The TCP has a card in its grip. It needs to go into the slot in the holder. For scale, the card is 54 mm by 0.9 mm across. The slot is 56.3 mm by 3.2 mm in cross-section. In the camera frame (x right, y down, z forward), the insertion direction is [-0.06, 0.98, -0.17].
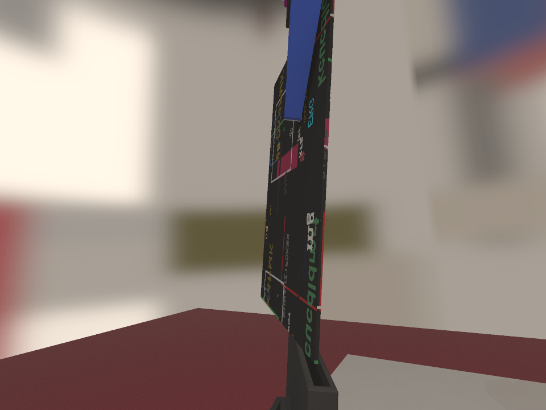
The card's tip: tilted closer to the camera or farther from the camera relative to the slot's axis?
farther
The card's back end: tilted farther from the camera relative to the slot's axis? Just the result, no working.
no
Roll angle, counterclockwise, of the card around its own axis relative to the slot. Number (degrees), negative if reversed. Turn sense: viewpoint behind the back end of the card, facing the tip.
14
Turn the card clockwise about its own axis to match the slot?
yes
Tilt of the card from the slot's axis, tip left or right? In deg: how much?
left, 1 degree
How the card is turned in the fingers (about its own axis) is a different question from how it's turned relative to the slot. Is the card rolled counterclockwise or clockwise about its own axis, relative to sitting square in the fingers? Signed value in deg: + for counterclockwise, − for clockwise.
14
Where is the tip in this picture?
(280, 320)
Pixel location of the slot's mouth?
(305, 340)
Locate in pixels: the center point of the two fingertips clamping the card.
(290, 127)
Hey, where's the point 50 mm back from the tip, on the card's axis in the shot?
(289, 152)
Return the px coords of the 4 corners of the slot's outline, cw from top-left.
(292, 317), (300, 317), (330, 386), (313, 385)
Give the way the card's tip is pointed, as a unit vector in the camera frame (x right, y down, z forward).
[-0.06, 0.99, -0.09]
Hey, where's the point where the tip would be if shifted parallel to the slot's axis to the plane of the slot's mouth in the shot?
(279, 338)
